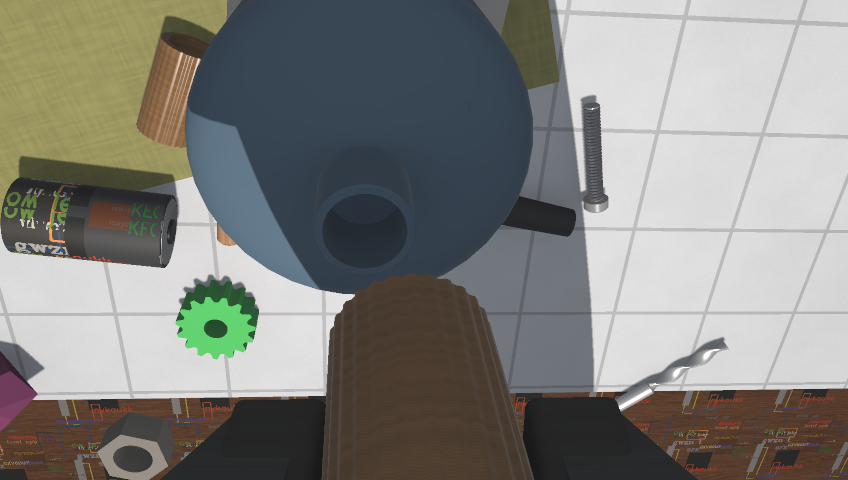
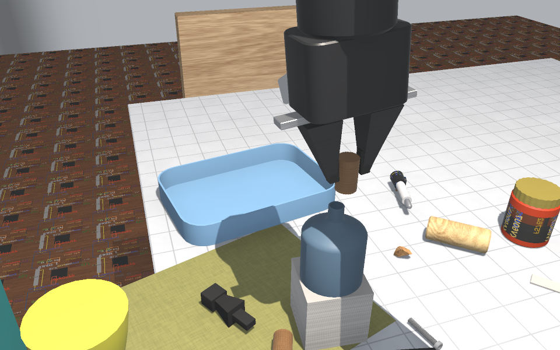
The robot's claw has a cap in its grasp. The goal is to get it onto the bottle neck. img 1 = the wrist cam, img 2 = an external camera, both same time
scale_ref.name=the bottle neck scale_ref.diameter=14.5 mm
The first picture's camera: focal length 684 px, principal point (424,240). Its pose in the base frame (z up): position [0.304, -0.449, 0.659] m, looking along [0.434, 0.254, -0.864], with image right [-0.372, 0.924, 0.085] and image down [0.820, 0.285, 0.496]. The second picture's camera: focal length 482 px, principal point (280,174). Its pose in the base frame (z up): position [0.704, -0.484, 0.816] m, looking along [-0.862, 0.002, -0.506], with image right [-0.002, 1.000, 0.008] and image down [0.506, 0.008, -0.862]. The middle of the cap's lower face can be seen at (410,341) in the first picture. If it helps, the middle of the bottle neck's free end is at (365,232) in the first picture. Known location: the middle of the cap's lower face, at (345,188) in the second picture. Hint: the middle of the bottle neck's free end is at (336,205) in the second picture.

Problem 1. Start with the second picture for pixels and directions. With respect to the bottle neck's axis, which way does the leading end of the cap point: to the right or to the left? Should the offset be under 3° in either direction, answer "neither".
neither
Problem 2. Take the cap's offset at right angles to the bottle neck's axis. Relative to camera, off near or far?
Near
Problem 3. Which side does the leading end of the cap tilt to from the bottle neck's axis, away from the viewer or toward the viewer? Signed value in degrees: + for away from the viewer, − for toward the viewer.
0
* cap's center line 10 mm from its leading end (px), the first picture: (417,400)
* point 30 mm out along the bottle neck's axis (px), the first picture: (368,375)
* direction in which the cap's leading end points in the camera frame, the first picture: [-0.09, -0.49, 0.87]
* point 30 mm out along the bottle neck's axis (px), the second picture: (338,176)
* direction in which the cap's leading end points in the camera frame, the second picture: [-0.01, 0.86, 0.50]
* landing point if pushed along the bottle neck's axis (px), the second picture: (343,206)
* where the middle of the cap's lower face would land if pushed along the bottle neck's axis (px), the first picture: (401,258)
